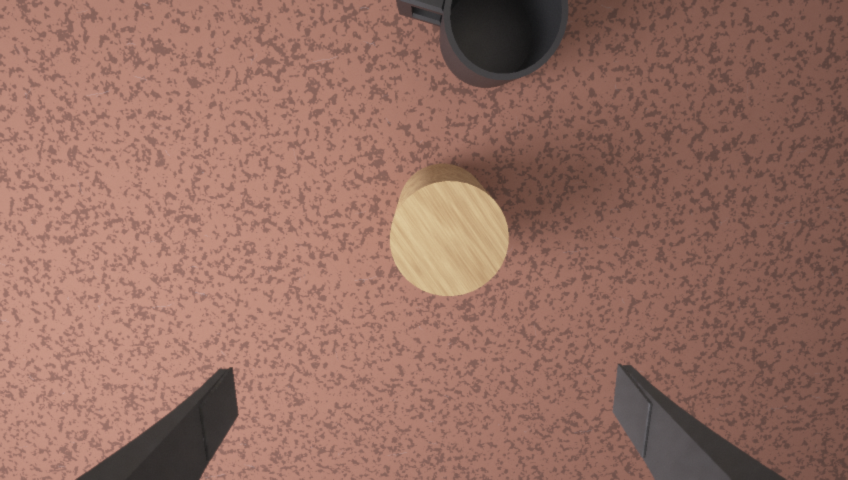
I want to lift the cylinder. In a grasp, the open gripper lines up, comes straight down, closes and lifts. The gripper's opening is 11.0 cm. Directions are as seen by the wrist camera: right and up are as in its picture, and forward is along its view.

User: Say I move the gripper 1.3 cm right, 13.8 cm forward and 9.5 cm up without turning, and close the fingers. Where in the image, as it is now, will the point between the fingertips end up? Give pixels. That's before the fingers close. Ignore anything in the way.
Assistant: [446, 152]

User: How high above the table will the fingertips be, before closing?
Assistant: 7.5 cm

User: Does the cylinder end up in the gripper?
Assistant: No.
